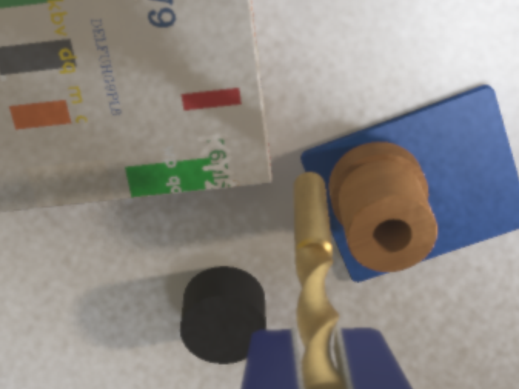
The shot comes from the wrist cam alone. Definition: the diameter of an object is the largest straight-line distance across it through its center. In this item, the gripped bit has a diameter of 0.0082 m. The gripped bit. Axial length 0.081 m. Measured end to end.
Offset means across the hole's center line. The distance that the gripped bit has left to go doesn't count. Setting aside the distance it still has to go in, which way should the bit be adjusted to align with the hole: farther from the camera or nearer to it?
Farther
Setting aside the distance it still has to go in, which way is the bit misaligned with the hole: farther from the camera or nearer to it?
Nearer
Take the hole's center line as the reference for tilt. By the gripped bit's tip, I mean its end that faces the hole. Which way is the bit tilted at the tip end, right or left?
Right
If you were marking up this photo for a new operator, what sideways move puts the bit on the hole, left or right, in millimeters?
Right, 18.3 mm
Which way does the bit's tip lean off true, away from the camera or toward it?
Away
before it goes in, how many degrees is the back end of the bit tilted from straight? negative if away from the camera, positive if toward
+4°
